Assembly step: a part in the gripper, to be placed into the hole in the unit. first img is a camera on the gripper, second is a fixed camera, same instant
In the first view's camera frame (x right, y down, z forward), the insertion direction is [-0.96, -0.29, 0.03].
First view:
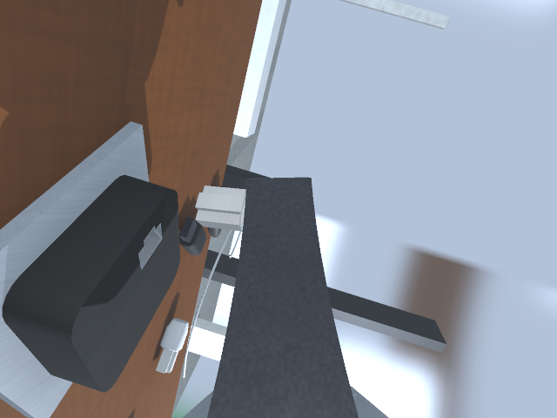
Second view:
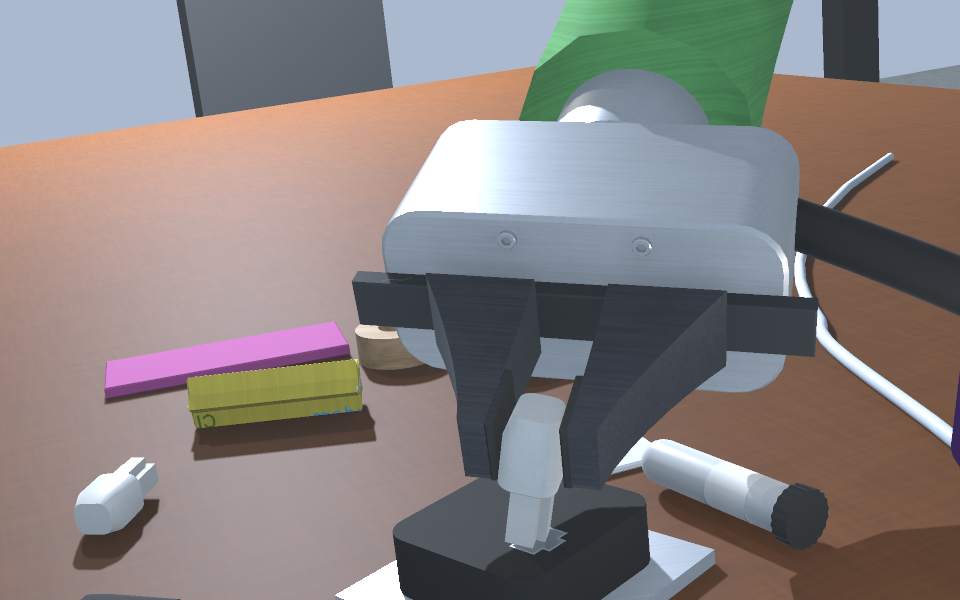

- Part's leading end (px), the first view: (203, 206)
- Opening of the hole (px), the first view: (151, 245)
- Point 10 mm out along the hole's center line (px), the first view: (181, 255)
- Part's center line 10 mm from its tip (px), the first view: (232, 209)
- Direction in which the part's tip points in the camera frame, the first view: [-0.97, -0.10, 0.21]
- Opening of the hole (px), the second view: (538, 539)
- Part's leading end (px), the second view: (524, 531)
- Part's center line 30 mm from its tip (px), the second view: (537, 421)
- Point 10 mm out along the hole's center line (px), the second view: (534, 502)
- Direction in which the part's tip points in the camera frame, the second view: [-0.08, 0.89, 0.44]
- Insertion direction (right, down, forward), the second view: [0.10, 0.96, 0.27]
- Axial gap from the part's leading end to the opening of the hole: 11.0 mm
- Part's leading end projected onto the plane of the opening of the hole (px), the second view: (528, 573)
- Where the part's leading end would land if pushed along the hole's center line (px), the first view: (171, 196)
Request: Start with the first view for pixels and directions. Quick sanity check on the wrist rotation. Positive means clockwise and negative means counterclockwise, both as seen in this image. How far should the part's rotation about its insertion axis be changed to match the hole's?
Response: 27°
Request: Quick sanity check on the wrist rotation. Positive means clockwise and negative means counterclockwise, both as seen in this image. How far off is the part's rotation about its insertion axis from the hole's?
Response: -27°
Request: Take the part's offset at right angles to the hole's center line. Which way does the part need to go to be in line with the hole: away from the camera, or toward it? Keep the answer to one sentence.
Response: It needs to go toward the camera.
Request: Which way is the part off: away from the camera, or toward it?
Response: away
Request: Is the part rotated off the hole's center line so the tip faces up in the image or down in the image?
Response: Down
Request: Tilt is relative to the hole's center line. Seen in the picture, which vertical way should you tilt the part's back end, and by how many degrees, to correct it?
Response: Down, 9°
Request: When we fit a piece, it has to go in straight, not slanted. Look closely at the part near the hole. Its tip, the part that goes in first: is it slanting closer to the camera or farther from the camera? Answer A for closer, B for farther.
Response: B
